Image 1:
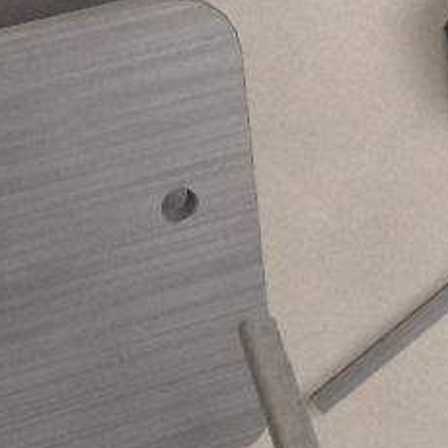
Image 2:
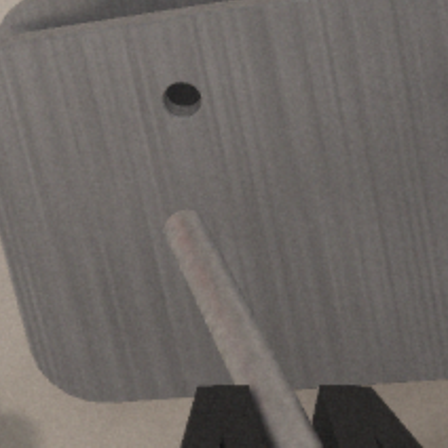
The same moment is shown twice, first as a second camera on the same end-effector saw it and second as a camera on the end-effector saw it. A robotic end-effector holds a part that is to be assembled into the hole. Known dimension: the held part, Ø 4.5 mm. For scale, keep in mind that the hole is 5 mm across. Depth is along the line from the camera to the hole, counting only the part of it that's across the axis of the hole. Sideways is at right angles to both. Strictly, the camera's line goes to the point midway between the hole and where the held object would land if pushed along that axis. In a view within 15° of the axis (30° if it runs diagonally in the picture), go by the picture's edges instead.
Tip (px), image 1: x=256, y=327
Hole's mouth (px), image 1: x=179, y=206
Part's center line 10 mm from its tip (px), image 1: x=281, y=401
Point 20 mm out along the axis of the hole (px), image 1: x=239, y=274
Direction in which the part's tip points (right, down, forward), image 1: [-0.12, -0.64, 0.76]
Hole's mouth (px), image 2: x=182, y=100
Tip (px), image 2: x=184, y=227
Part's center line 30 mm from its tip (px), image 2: x=289, y=437
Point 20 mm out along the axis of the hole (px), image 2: x=172, y=172
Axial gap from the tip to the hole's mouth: 29 mm
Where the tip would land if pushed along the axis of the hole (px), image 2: x=196, y=112
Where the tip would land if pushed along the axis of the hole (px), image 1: x=167, y=218
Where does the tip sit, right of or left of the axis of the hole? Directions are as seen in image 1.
Left
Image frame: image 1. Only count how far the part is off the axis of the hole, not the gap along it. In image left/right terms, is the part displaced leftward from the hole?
Yes
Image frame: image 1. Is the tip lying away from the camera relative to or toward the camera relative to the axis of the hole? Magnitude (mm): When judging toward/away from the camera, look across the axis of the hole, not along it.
0 mm
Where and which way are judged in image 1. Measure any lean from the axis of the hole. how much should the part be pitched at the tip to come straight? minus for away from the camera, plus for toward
-12.0°
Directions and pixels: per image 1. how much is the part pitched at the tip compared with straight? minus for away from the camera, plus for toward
+12.0°
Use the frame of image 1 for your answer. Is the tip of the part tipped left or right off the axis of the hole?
Right
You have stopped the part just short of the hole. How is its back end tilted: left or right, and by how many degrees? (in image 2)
Right, 20.7°
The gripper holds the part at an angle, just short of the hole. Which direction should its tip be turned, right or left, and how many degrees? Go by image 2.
Right, 20.7 degrees
